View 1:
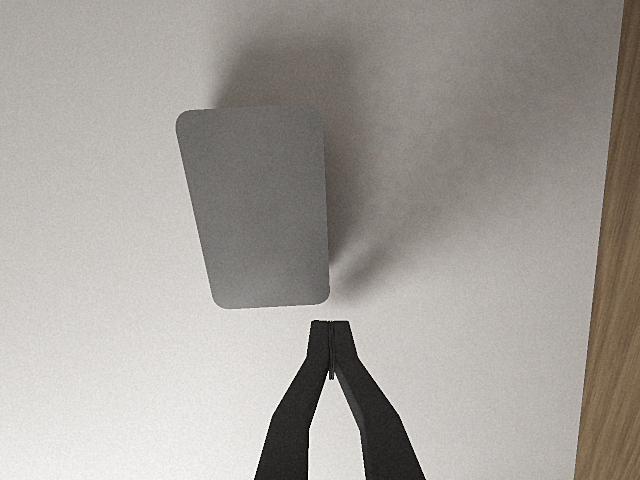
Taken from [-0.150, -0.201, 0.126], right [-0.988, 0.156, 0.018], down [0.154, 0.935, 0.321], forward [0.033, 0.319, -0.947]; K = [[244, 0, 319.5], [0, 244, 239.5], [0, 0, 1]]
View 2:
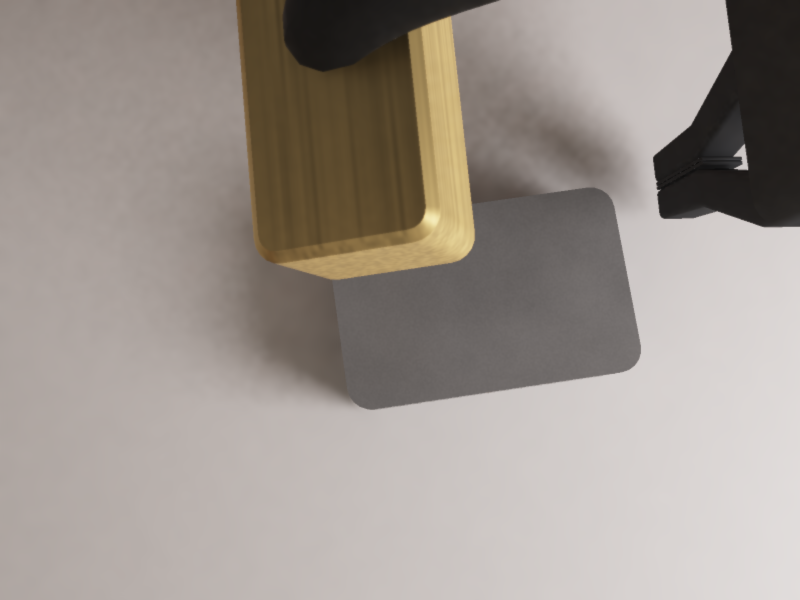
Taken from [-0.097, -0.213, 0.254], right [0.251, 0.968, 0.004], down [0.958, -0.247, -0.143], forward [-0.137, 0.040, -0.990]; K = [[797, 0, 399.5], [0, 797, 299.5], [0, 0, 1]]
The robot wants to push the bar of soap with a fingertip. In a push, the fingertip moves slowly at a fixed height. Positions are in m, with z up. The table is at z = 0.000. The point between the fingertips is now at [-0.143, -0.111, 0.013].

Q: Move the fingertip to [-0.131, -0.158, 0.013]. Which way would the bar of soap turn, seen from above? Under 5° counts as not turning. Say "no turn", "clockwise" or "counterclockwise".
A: no turn

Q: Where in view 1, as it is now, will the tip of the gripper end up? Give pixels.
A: [291, 254]

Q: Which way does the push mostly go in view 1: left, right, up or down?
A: up

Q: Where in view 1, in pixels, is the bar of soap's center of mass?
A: [267, 213]
